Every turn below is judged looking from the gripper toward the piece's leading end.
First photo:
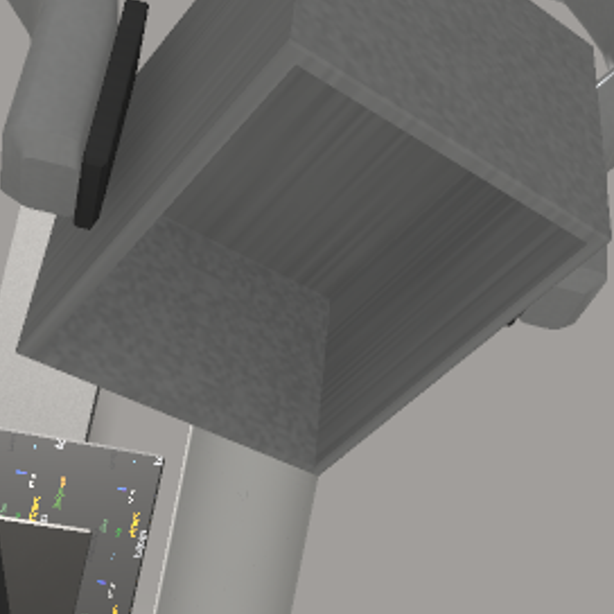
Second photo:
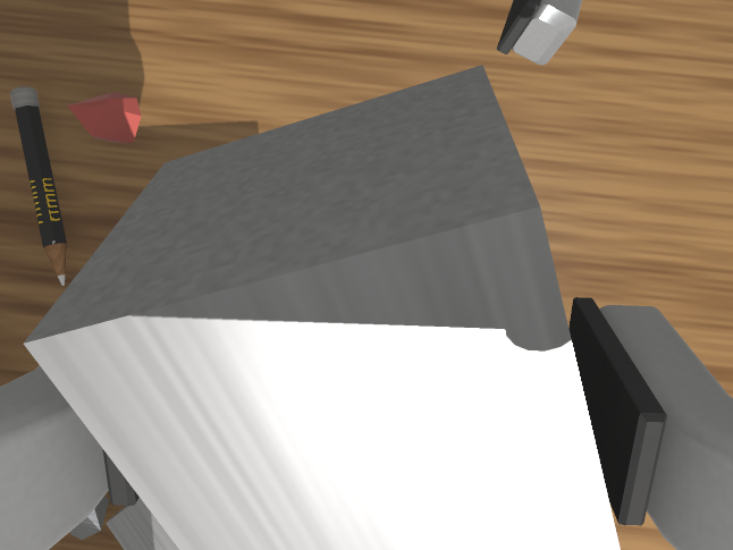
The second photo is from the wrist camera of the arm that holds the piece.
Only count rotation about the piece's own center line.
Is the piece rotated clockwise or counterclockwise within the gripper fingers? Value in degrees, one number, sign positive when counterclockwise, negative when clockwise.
20
